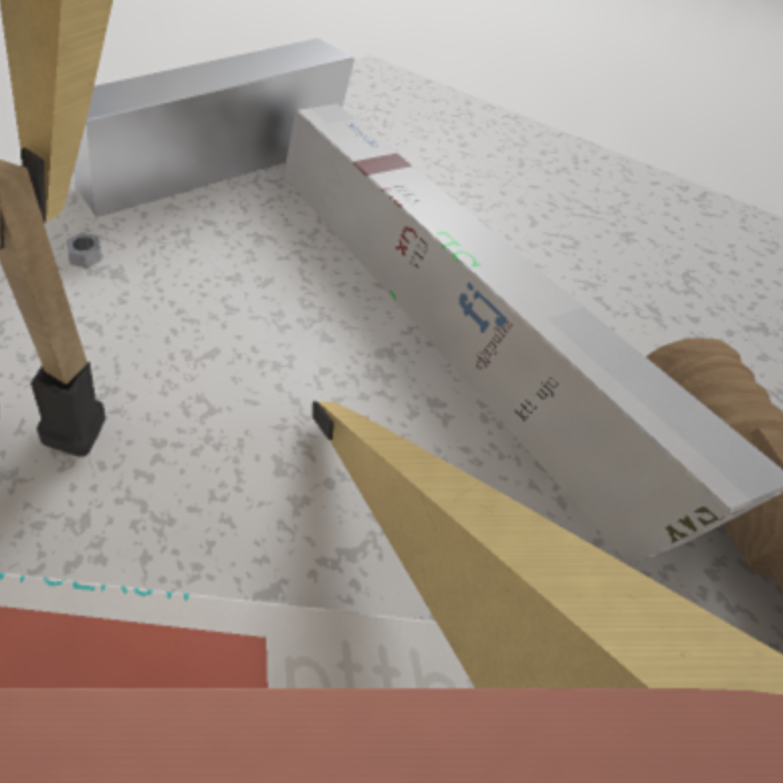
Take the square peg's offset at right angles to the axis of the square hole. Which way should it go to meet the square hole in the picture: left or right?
Left
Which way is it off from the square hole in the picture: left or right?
Right
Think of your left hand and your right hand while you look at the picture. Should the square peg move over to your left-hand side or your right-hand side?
It should move over to the left-hand side.
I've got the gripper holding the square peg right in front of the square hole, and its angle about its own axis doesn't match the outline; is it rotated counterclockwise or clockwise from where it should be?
It's rotated 17° clockwise from where it should be.
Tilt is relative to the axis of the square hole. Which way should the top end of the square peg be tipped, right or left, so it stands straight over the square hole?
It should be tipped right.
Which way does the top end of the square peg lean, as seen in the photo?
Left
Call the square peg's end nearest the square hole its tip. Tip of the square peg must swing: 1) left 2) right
1
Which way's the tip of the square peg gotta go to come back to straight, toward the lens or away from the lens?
Away
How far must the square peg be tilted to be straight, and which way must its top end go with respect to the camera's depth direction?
4 degrees, top end toward the camera
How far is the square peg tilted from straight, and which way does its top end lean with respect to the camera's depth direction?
4 degrees, top end away from the camera
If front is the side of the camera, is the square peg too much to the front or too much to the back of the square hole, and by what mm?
Too much to the back, 1.0 mm.
